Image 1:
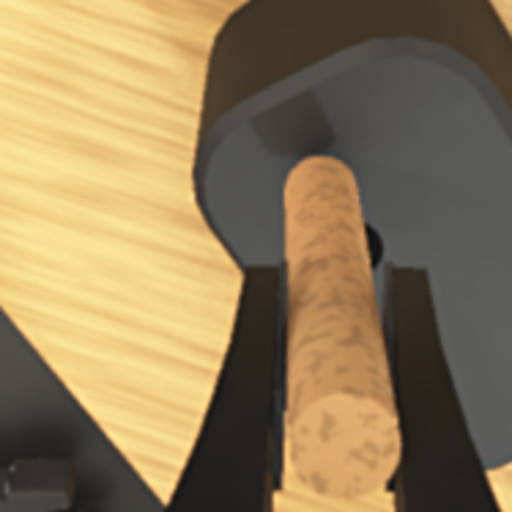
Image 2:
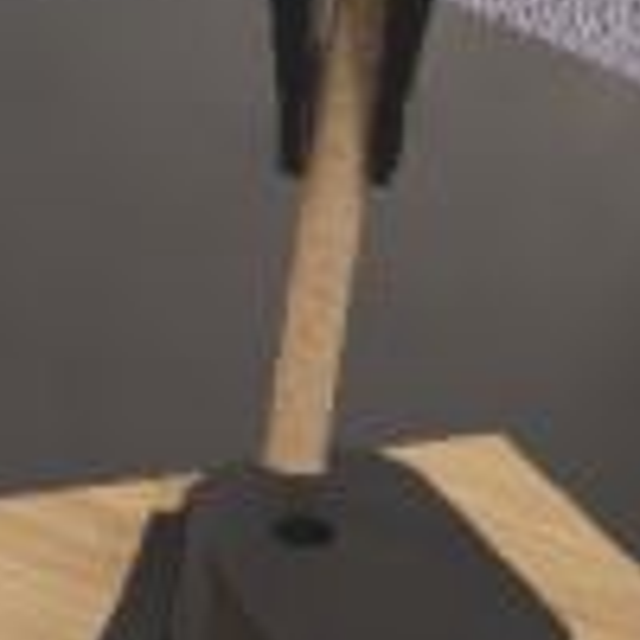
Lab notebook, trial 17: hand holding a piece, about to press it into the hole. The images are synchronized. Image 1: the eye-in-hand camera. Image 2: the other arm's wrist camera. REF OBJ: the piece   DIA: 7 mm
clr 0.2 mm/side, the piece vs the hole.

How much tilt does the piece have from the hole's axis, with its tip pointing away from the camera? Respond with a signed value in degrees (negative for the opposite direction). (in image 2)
-18
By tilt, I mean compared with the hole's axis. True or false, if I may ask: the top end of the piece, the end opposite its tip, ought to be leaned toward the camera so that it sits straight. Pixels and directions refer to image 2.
True
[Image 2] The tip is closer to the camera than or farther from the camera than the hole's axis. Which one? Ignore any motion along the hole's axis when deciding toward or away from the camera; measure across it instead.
Farther
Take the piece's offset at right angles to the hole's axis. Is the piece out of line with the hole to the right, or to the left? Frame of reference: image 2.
left
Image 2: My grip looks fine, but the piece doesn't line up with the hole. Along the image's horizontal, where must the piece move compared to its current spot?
To the right of it.
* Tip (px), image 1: [320, 191]
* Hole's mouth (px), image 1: [347, 249]
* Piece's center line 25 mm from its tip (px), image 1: [328, 269]
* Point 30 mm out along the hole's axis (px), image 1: [347, 452]
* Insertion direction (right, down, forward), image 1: [0.01, -0.48, 0.88]
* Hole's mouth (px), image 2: [302, 531]
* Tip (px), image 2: [293, 468]
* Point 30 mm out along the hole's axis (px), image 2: [322, 295]
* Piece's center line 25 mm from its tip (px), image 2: [323, 262]
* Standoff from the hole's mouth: 3.2 mm
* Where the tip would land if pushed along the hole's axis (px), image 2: [291, 491]
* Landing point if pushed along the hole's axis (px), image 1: [321, 173]
